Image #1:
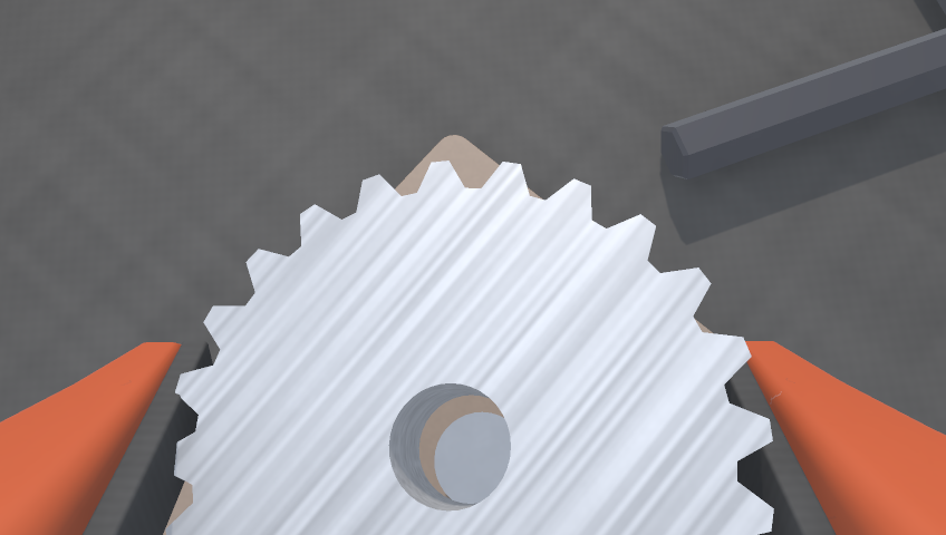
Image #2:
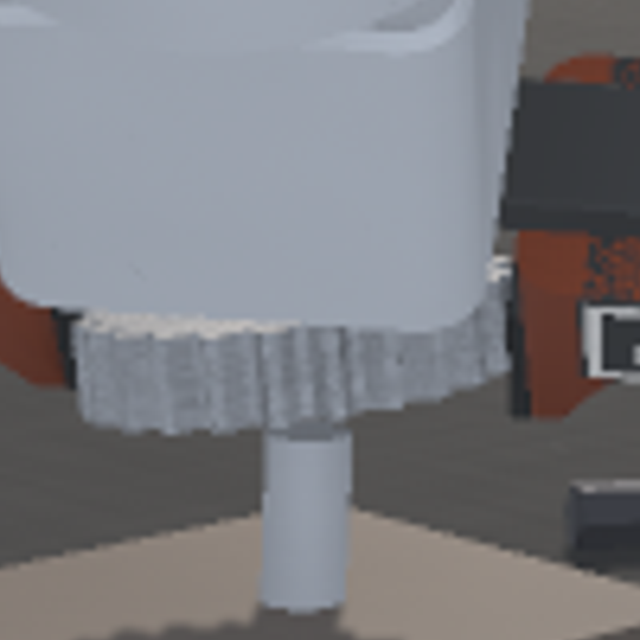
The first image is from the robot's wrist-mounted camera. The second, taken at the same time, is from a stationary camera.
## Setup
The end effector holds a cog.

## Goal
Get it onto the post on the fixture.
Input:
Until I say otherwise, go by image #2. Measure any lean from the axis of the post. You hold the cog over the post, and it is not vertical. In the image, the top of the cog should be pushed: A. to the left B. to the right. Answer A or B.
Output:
B

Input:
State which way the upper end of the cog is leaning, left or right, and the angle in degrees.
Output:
Left, 8 degrees

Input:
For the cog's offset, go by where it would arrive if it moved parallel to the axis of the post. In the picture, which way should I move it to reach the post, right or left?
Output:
right

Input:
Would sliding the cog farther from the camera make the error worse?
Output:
Yes

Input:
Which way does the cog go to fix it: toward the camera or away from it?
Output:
Toward the camera, 1.2 mm.

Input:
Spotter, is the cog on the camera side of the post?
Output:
No
